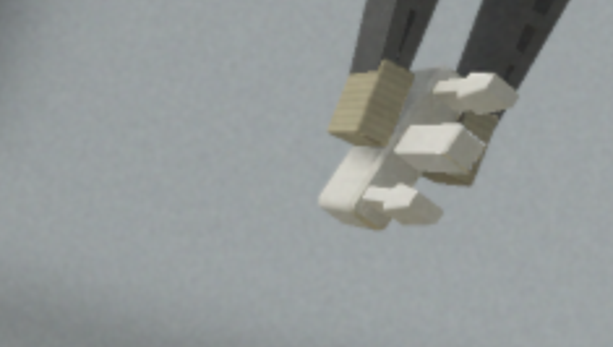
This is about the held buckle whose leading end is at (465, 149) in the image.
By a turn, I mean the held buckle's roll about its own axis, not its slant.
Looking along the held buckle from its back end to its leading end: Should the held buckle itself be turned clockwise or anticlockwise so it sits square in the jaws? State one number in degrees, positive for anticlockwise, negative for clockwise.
-12

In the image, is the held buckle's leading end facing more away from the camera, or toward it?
Toward

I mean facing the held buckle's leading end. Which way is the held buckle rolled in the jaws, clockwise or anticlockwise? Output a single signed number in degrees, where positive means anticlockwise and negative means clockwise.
-12

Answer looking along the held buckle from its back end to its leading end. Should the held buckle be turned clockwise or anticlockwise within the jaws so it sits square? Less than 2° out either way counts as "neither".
Clockwise
